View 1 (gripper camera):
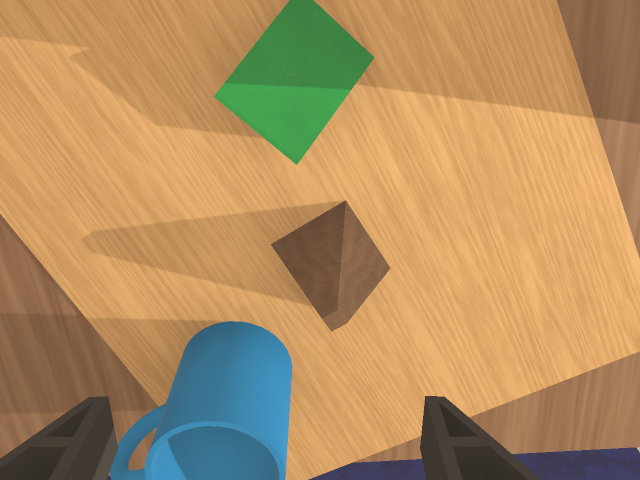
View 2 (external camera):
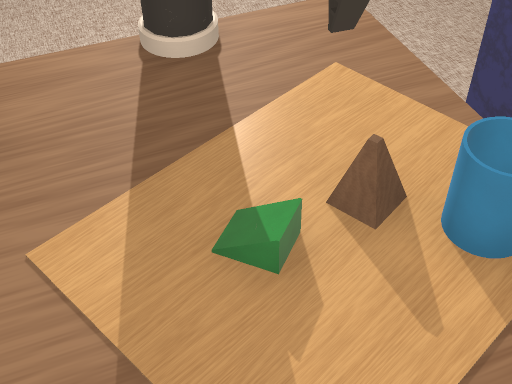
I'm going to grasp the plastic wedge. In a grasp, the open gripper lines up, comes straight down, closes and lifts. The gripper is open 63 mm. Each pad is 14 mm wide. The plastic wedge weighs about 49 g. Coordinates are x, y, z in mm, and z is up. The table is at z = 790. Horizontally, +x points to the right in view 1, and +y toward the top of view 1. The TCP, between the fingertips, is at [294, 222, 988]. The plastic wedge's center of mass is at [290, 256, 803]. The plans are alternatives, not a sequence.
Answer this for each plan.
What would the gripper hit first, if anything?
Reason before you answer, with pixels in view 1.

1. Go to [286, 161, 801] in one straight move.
Path of the gripper's tip: [268, 422] to [283, 264]
Height above the table: 198 mm to 11 mm
After 158 mm, a finger hits the pyramid at [348, 289].
Answer: The pyramid

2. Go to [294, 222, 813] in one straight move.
Path of the gripper's tip: [268, 422] to [296, 163]
Height above the table: 198 mm to 23 mm
Nothing is in the way.
Answer: Nothing

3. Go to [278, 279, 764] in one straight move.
Path of the gripper's tip: [268, 422] to [265, 26]
Height above the table: 198 mm to -26 mm
After 191 mm, a finger hits the plastic wedge at [334, 72].
Answer: The plastic wedge

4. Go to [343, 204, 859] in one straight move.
Path of the gripper's tip: [268, 422] to [409, 236]
Height above the table: 198 mm to 69 mm
Nothing is in the way.
Answer: Nothing
